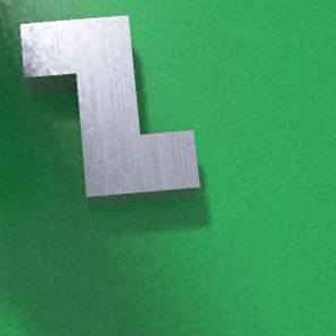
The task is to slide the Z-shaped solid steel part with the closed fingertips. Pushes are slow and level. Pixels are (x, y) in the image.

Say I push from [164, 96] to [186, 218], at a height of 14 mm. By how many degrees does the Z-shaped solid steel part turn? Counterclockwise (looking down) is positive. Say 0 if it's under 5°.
-33

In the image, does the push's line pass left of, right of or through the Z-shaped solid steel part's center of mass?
Right of it

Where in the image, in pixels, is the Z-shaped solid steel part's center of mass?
[108, 112]
